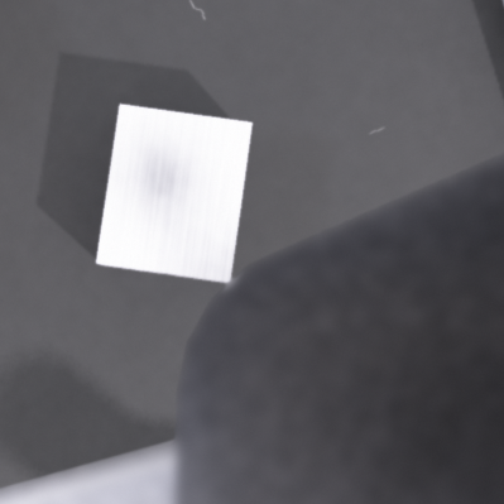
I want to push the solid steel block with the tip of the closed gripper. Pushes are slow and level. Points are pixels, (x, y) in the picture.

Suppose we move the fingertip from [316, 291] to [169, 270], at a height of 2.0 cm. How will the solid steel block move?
It slides, and turns clockwise by about 35° (seen from above).
